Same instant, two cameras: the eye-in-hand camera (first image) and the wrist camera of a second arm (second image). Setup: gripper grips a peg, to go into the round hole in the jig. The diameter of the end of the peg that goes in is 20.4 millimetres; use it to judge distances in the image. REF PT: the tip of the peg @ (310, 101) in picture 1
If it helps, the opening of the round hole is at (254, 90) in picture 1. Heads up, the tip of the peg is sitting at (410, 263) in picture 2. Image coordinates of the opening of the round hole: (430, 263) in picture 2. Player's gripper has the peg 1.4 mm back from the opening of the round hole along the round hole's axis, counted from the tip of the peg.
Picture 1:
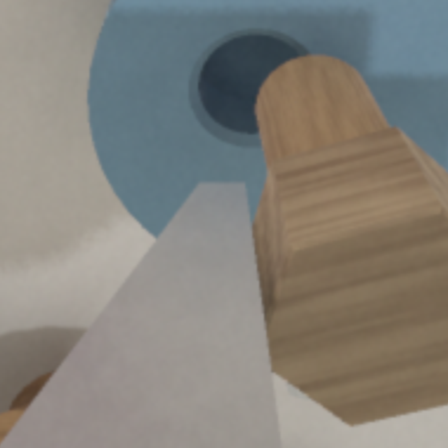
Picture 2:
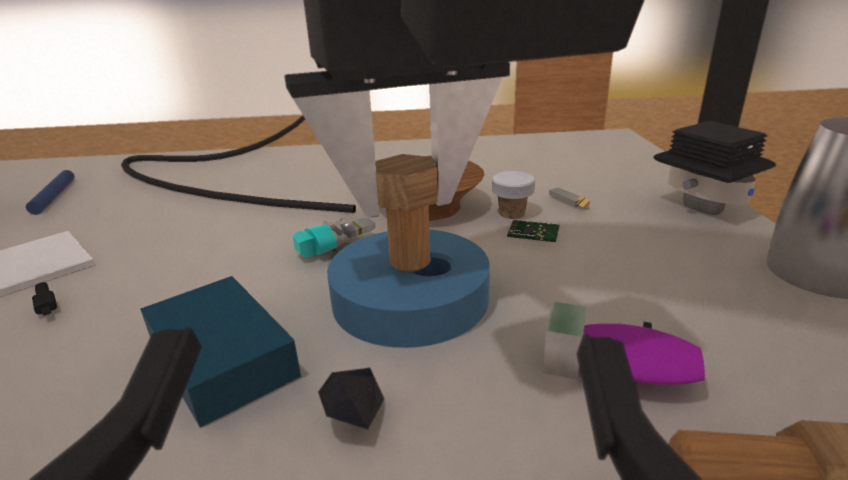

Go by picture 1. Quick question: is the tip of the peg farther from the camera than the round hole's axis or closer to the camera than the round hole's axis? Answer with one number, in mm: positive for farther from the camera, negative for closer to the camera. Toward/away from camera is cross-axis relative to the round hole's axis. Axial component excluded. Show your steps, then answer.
Picture 1: leading end at (310, 101), round hole at (254, 90)
Picture 2: leading end at (410, 263), round hole at (430, 263)
Let g be the gap along the axis, d the offset away from picture 1's camera, and s the offset to the right in picture 1
s ≈ 9.3 mm
In picture 1 it looks 4.0 mm out along the axis: 0.46 g + 0.89 d - 0.07 s = 4.0
In picture 2 it looks 0.4 mm out along the axis: 0.87 g + 0.41 d - 0.29 s = 0.4
Solving: g = 1.5 mm, d = 4.5 mm
Answer: 4.5
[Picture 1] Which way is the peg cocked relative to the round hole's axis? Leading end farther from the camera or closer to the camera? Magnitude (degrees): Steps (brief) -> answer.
Leading end at (310, 101)
50 mm back along its center line: (385, 307)
If it were straight, that would be at (385, 308)
The difference has a component of 1.1 px closer to the camera
At about 6.82 px/mm, that's 1.1 / 6.82 = 0.2 mm
Its back end leans asin(0.2 / 50) = 0° that way
Answer: 0 deg
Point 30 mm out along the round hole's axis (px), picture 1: (273, 185)
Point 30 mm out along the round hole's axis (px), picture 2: (428, 210)
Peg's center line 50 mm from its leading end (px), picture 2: (405, 170)
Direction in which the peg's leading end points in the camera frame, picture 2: [0.03, 0.89, 0.46]
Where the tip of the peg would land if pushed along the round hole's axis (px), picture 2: (410, 266)
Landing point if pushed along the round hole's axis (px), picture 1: (309, 98)
